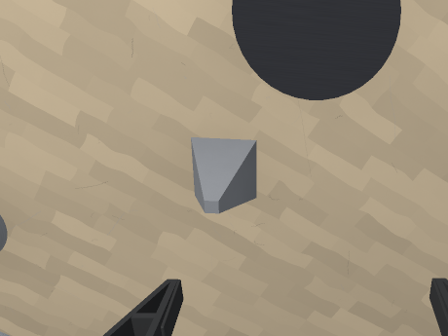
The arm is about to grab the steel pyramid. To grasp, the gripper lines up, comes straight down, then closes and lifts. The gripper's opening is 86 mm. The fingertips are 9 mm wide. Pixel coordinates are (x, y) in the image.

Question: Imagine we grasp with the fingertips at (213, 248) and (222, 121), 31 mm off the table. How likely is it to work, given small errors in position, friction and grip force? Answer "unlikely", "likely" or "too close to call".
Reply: likely
